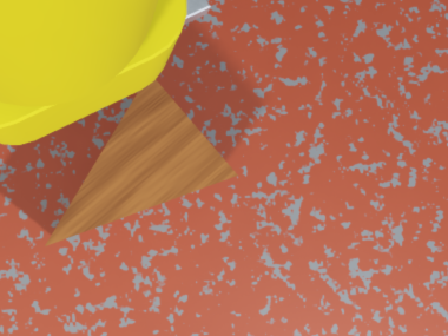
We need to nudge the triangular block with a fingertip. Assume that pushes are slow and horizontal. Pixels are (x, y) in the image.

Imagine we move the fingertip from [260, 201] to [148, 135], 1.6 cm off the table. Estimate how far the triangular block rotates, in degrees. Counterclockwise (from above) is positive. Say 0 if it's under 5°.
52

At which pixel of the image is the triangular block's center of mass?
[140, 166]
